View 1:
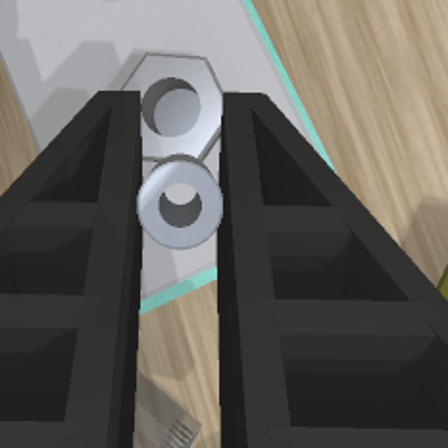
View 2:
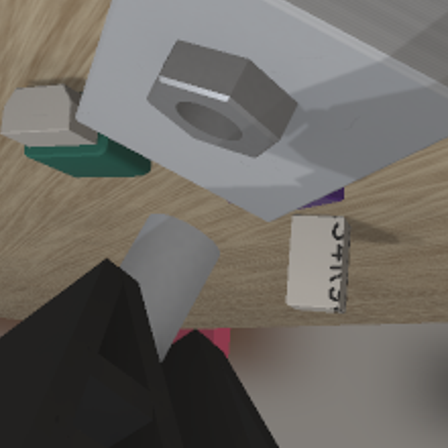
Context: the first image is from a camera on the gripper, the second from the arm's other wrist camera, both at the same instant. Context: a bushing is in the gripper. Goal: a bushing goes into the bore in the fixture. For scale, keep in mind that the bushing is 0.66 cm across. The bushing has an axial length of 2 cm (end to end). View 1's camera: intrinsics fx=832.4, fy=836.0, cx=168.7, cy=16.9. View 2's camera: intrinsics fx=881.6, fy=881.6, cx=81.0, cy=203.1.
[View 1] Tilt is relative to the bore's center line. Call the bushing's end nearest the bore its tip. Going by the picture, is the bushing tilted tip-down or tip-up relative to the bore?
tip-up

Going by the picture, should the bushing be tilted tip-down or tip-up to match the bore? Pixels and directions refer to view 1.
tip-down

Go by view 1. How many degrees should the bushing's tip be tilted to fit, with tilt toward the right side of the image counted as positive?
6°

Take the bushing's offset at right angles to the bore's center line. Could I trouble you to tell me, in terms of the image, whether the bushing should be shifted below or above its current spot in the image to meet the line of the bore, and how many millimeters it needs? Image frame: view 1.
Above, 9.3 mm

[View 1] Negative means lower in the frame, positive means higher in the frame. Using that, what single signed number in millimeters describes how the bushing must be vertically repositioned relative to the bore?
+9.3 mm

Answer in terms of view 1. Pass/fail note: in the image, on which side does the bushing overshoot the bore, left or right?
Right

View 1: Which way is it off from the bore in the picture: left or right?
Right
